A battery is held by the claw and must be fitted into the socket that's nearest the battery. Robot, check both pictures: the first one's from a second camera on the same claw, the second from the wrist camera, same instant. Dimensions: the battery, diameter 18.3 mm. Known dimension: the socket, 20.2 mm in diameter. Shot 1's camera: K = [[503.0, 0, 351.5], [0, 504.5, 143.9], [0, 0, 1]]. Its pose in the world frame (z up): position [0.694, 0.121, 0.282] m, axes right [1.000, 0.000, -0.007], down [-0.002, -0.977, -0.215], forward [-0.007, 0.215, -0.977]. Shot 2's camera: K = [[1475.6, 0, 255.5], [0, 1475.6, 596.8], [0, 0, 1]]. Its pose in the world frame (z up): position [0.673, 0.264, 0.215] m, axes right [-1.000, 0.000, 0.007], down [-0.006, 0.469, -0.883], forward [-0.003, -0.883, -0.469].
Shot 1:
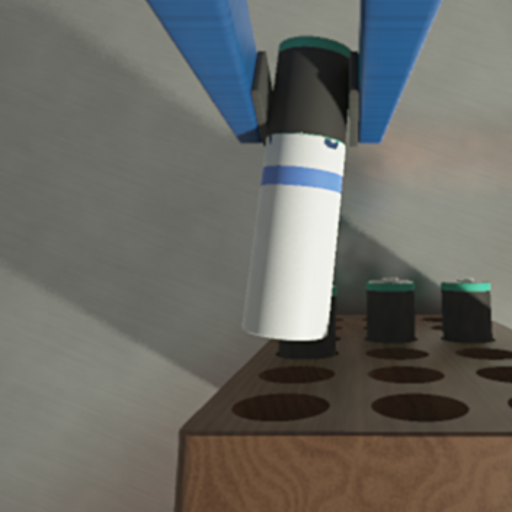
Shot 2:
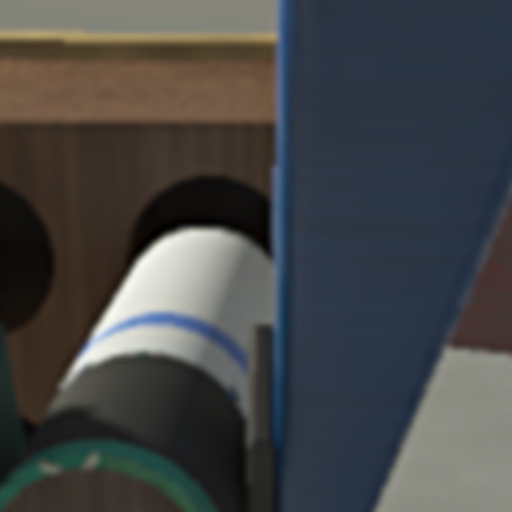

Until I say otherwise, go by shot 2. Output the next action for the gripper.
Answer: Tilt the battery's tail end 5 deg to the right, pivoting on its tip. Move the battery 2 mm toward the viewer. Then push it straight in.
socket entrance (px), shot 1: (281, 406)
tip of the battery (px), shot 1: (284, 332)
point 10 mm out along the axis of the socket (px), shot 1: (282, 354)
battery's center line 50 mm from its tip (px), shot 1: (309, 110)
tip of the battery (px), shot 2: (208, 311)
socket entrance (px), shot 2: (211, 260)
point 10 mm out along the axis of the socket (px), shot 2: (208, 284)
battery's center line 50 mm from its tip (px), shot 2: (133, 490)
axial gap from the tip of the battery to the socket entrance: 14 mm
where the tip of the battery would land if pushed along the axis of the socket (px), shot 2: (211, 276)
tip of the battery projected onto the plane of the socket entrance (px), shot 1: (282, 403)
